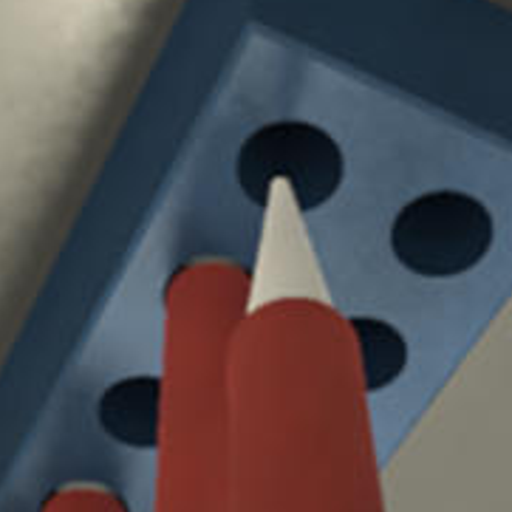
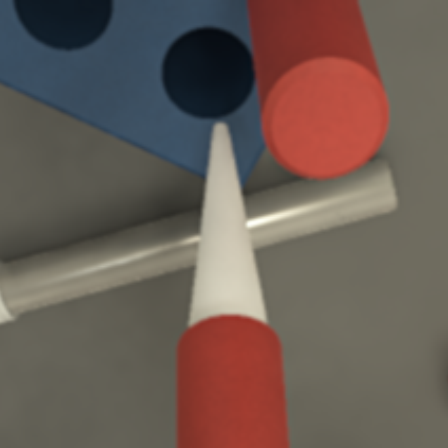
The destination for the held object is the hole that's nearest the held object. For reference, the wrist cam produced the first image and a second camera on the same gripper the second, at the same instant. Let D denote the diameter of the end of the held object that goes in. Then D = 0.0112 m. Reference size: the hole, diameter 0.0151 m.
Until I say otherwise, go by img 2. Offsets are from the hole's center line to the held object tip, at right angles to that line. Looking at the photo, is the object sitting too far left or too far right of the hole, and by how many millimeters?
Too far right, 1.3 mm

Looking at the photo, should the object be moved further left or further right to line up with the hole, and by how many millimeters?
Further left, 1.3 mm

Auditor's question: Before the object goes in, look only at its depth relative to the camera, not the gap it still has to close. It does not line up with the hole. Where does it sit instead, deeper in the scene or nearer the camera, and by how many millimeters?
Deeper in the scene, 3.9 mm

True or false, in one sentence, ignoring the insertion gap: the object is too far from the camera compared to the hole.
True, it is too far from the camera.

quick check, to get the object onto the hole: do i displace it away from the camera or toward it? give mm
toward the camera, 3.9 mm

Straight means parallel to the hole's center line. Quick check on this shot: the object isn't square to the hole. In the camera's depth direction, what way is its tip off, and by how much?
Toward the camera, 10°

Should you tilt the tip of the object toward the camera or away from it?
away

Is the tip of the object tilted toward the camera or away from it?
toward
